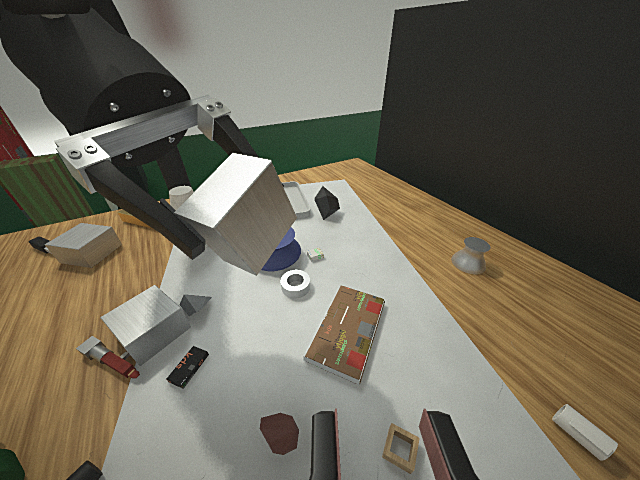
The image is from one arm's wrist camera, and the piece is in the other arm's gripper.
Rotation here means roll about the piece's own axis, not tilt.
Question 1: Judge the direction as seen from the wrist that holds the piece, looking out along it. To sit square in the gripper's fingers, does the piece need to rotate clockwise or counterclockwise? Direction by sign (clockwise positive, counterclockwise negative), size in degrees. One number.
-15

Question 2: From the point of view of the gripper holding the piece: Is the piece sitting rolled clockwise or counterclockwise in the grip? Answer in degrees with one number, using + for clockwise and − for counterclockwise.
15

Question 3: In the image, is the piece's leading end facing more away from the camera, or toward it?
Toward
